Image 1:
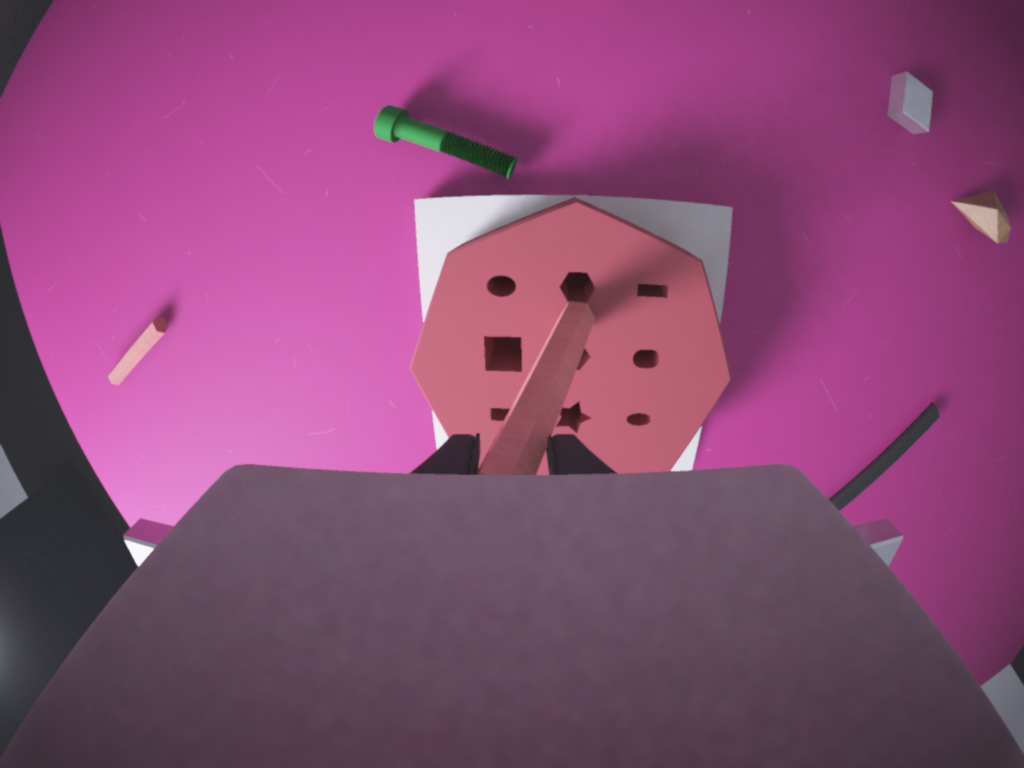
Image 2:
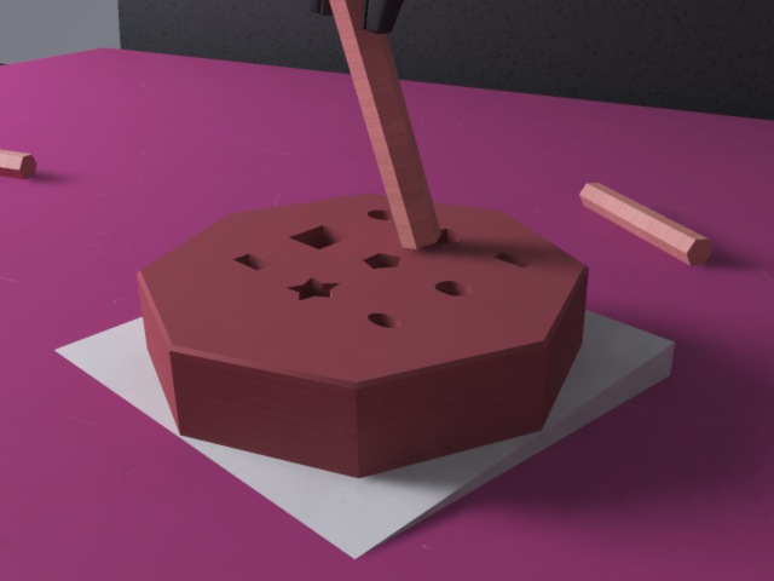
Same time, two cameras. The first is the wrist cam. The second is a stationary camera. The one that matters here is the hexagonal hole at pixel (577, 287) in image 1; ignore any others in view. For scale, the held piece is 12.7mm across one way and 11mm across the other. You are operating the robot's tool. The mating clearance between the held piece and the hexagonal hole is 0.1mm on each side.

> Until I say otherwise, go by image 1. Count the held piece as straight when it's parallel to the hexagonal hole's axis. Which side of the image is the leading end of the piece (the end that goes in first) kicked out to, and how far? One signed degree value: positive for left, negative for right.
-13°
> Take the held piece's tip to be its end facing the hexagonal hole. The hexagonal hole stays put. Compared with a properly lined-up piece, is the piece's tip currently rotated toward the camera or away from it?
The tip is rotated 8° toward the camera.
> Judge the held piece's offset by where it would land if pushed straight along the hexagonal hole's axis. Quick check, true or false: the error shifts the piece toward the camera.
False
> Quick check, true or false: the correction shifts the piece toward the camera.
True
